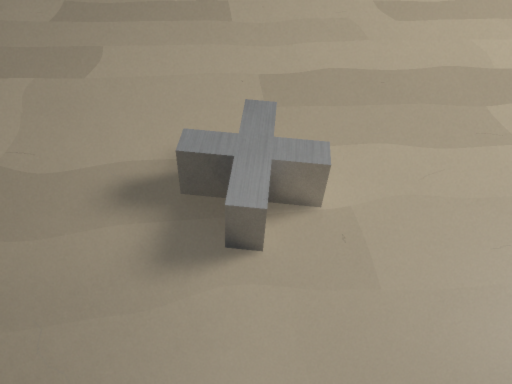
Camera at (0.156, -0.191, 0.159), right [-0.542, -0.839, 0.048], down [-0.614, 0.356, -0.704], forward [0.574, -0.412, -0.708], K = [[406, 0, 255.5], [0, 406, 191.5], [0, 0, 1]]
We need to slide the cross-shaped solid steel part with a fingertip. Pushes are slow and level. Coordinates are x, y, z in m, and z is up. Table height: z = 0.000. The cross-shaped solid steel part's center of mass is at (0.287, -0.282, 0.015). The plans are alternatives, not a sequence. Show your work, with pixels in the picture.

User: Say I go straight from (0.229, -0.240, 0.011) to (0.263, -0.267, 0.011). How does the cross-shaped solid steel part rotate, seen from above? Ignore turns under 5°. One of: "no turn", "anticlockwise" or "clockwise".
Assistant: Center of mass: (253, 168)
Path: (244, 292) to (253, 213)
Looking along the push, its line passes 0.003 m right of the center of mass.
That leaves almost no lever to turn it.
Answer: no turn

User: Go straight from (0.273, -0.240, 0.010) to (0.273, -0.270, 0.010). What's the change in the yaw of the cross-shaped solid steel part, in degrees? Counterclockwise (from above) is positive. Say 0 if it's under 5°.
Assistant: Center of mass: (253, 168)
Path: (194, 222) to (248, 199)
Looking along the push, its line passes 0.014 m right of the center of mass.
Pushing on the right turns it counterclockwise.
Answer: 23

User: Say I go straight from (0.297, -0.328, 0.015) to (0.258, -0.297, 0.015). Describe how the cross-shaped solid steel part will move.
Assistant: Center of mass: (253, 168)
Path: (309, 132) to (310, 192)
Looking along the push, its line passes 0.030 m left of the center of mass.
Pushing on the left turns it clockwise.
Answer: It slides, and turns clockwise by about 40° (seen from above).

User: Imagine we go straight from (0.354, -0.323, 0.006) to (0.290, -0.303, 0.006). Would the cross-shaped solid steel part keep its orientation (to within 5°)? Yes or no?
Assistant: Center of mass: (253, 168)
Path: (250, 102) to (281, 165)
Looking along the push, its line passes 0.019 m left of the center of mass.
Pushing on the left turns it clockwise.
Answer: No

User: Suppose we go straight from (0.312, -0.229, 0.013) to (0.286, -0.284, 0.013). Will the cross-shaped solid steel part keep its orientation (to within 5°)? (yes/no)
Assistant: Center of mass: (253, 168)
Path: (140, 177) to (257, 171)
The line of the push goes through the center of mass.
That leaves almost no lever to turn it.
Answer: yes
